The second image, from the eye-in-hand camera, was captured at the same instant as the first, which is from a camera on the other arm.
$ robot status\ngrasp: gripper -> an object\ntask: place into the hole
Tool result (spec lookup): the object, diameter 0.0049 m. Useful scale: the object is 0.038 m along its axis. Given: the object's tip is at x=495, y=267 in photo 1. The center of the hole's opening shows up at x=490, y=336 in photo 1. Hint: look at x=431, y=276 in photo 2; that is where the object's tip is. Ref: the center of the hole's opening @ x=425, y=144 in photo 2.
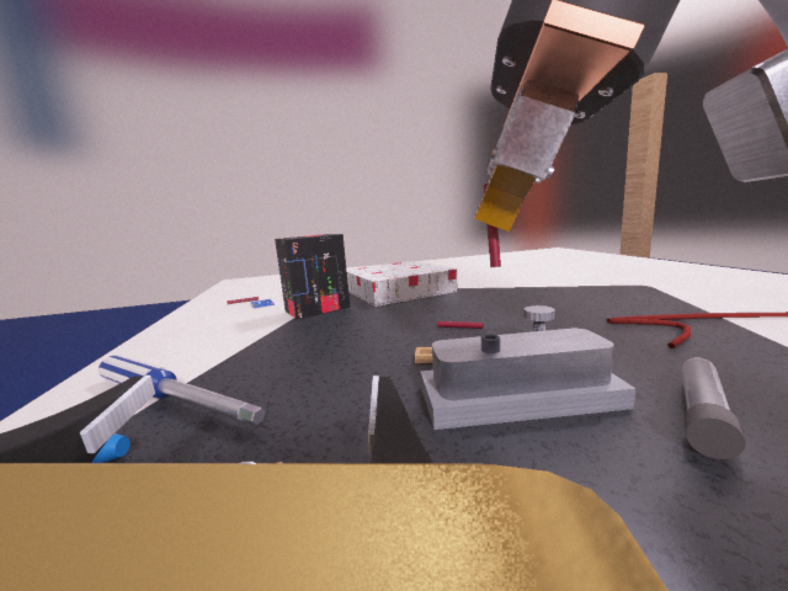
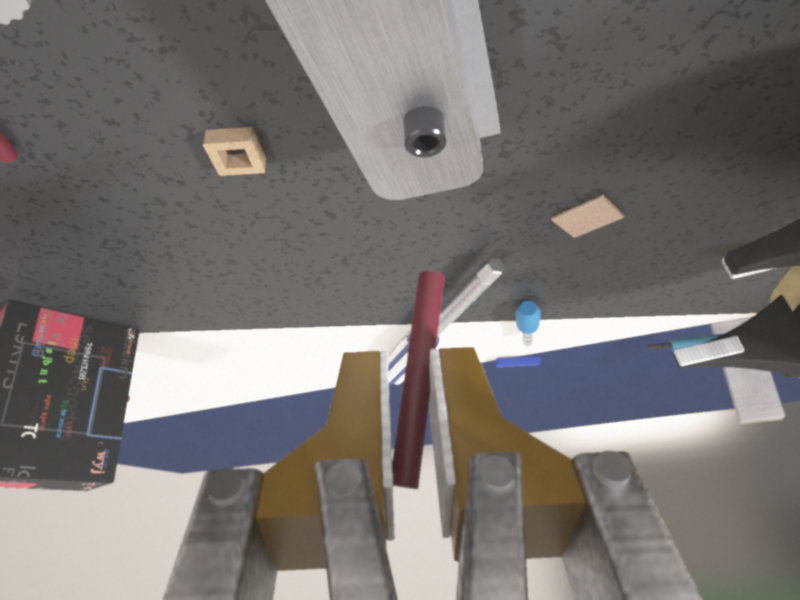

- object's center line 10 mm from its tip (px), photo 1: x=494, y=245
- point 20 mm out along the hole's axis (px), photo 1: x=490, y=296
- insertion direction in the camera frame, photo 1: [0.07, 0.97, 0.23]
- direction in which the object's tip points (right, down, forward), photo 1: [0.10, 0.99, 0.04]
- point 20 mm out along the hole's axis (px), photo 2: x=431, y=222
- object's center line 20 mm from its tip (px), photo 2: x=417, y=380
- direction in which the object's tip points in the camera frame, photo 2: [0.14, -0.93, 0.35]
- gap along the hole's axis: 33.6 mm
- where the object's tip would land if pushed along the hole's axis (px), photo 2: x=421, y=136
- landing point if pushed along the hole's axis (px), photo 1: x=496, y=336
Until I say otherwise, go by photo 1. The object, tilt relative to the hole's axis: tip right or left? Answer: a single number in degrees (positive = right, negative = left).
5
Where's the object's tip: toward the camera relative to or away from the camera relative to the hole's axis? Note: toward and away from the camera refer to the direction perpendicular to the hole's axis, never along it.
away
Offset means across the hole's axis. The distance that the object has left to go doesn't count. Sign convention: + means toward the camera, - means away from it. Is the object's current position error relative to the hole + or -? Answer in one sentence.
The error is -.
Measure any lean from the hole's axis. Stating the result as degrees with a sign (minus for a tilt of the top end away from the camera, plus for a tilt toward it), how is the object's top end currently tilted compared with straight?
-10°
